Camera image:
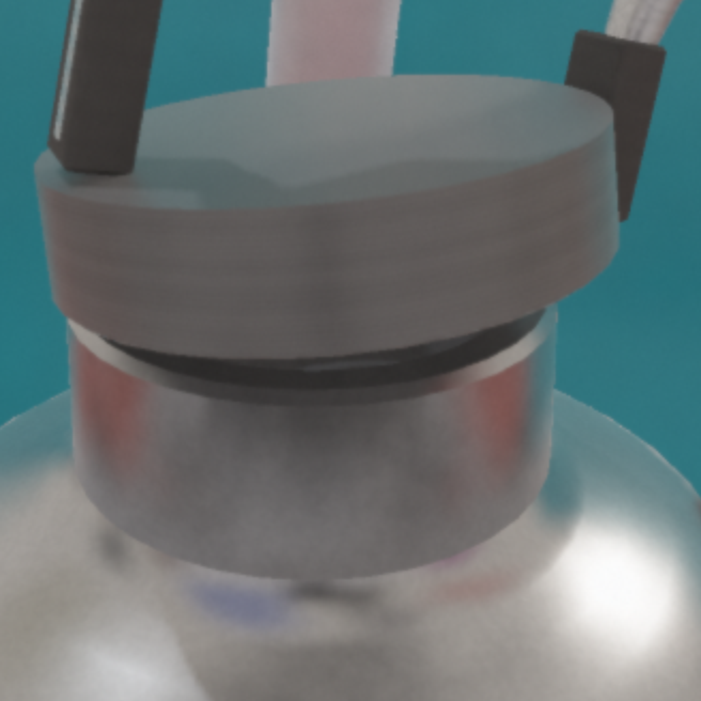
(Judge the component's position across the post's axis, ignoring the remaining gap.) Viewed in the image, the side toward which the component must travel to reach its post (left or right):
Left

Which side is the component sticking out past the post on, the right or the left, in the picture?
right

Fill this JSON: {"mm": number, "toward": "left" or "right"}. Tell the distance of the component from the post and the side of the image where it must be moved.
{"mm": 2.2, "toward": "left"}

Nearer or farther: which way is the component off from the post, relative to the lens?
Nearer

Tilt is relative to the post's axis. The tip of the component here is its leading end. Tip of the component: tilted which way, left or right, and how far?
6° to the right

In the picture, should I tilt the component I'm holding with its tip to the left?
Yes

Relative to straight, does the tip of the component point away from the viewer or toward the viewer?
toward

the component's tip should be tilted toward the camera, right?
no
